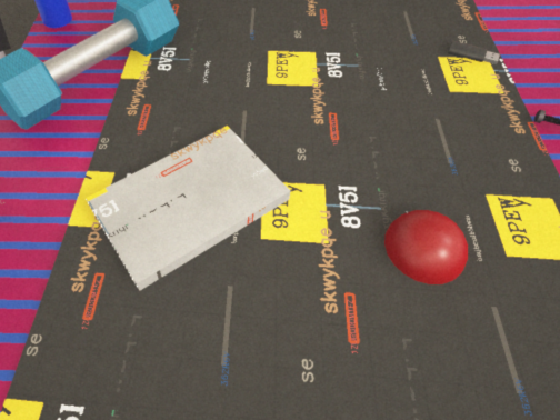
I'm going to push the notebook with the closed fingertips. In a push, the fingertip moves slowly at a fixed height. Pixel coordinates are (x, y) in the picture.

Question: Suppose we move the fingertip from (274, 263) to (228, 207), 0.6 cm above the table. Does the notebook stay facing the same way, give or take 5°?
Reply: No.
